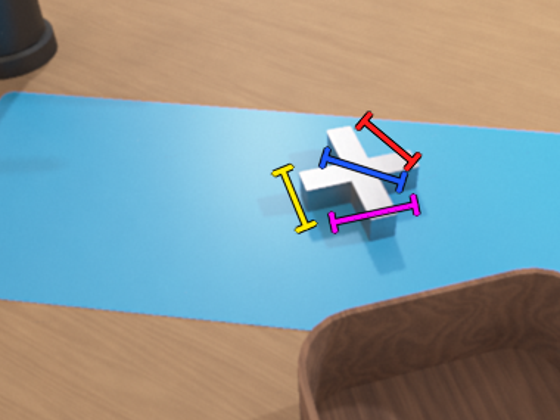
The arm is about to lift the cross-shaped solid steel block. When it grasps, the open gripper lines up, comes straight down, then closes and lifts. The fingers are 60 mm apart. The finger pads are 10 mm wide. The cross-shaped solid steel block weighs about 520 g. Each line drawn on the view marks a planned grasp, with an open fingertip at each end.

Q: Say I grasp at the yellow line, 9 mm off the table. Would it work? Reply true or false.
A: false
